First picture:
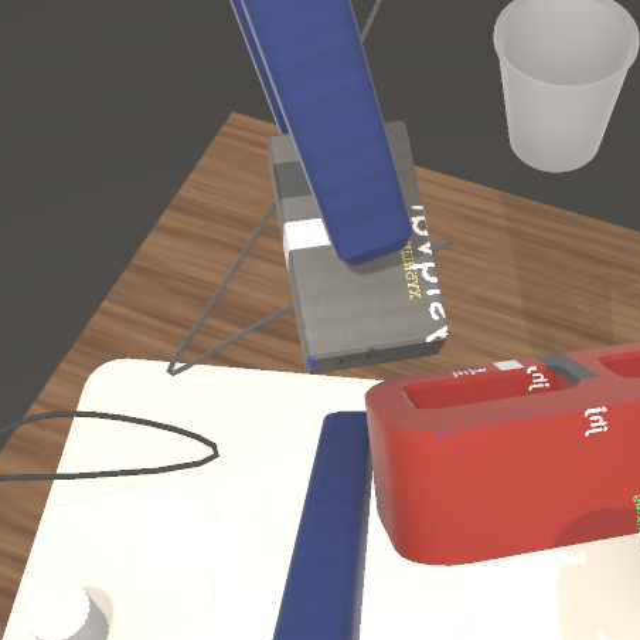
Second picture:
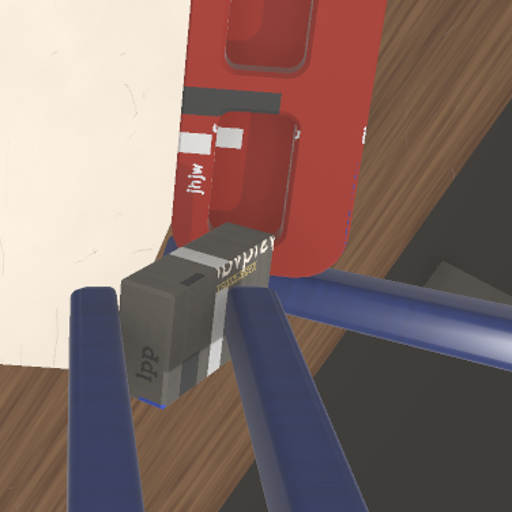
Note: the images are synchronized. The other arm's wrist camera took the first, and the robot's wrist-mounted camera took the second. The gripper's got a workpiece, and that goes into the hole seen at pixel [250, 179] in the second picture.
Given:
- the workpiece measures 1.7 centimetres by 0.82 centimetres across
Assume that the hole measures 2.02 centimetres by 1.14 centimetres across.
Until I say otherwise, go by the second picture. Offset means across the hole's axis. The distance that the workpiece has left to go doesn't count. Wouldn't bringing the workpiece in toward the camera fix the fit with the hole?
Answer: Yes

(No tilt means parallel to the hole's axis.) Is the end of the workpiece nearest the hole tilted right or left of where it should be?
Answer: right

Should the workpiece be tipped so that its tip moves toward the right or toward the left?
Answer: Its tip should move toward the left.
